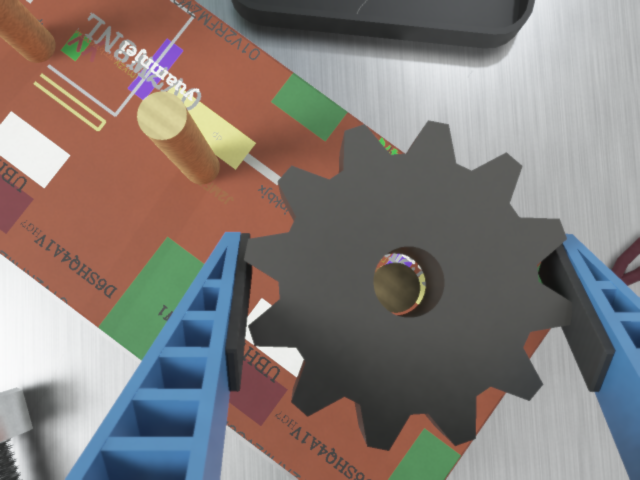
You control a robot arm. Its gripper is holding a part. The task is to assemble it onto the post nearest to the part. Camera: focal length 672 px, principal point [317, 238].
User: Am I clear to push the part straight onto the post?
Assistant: Yes. It's lined up and straight, so slide it straight on.
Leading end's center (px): [394, 284]
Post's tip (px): [395, 287]
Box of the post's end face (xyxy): [370, 262, 420, 312]
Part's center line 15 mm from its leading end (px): [406, 282]
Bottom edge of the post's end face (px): [395, 312]
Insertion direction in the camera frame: [-0.02, 0.09, 1.00]
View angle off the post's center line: 8°
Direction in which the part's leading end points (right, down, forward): [-0.02, 0.09, 1.00]
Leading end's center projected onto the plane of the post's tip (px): [392, 284]
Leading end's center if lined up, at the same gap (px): [397, 287]
